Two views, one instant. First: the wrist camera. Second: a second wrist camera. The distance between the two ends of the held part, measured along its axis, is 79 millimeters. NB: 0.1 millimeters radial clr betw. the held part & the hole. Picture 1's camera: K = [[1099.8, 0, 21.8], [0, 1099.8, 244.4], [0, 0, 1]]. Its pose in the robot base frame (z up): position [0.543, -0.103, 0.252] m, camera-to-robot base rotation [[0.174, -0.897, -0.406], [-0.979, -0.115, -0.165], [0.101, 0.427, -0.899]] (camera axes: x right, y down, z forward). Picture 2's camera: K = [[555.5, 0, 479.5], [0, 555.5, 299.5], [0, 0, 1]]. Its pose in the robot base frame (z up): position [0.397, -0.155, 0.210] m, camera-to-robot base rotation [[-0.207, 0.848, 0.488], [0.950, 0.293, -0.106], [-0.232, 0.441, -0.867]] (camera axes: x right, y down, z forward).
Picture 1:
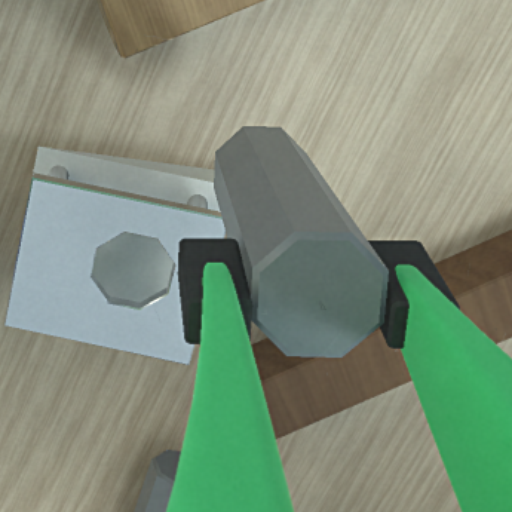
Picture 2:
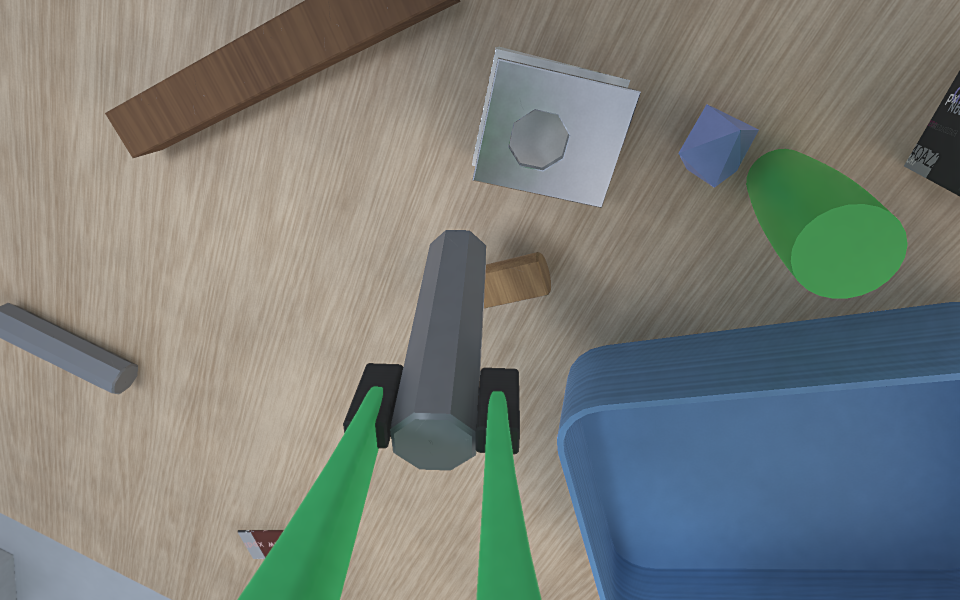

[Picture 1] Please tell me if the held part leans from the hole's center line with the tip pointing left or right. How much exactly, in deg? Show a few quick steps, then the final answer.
Tip at [259, 169]
50 mm back along its center line: [291, 238]
If it were straight, that would be at [283, 270]
The difference has a component of 8.8 px right
At about 6.34 px/mm, that's 8.8 / 6.34 = 1.4 mm
Its tail end leans asin(1.4 / 50) = 2° that way, so its tip points left
Answer: 2° left
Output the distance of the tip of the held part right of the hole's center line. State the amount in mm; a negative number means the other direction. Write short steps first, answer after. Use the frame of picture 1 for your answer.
Tip at [259, 169], hole at [132, 271]
Gap along the axis ≈ 18.5 mm
Pushed straight in, it lands at [252, 141]
Its miss has a component of 128.1 px right
Scale that way ≈ 4.47 px/mm
Offset = 128.1 / 4.47 = 28.7 mm
Answer: 28.7
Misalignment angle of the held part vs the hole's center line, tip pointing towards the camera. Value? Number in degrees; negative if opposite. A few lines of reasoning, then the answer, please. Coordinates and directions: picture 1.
Tip at [259, 169]
50 mm back along its center line: [291, 238]
If it were straight, that would be at [283, 270]
The difference has a component of 30.7 px towards the camera
At about 5.66 px/mm, that's 30.7 / 5.66 = 5.4 mm
Its tail end leans asin(5.4 / 50) = 6° that way, so its tip points away from the camera
Answer: -6
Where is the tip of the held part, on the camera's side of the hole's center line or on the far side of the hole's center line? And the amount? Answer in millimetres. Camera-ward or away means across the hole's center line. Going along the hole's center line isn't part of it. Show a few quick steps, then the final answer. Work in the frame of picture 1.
Picture 1: tip at [259, 169], hole at [132, 271]
Picture 2: tip at [458, 253], hole at [539, 141]
Let g be the gap along the axis, d the offset away from picture 1's camera, and s the offset to the right in picture 1
s ≈ 28.7 mm
In picture 1 it looks -22.3 mm out along the axis: 0.41 g + 0.9 d - 0.12 s = -22.3
In picture 2 it looks 25.2 mm out along the axis: 0.25 g - 0.94 d - 0.24 s = 25.2
Solving: g = 18.3 mm, d = -29.3 mm
Answer: 29.3 mm to the camera's side
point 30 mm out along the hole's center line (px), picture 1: [128, 330]
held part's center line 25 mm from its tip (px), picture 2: [452, 298]
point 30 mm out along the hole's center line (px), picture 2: [547, 167]
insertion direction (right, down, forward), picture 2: [0.02, -0.49, 0.87]
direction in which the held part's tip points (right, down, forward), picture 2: [0.04, -0.59, 0.81]
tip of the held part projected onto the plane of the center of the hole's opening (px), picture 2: [461, 231]
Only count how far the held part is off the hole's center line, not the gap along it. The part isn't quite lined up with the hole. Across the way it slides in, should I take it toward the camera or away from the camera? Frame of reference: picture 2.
toward
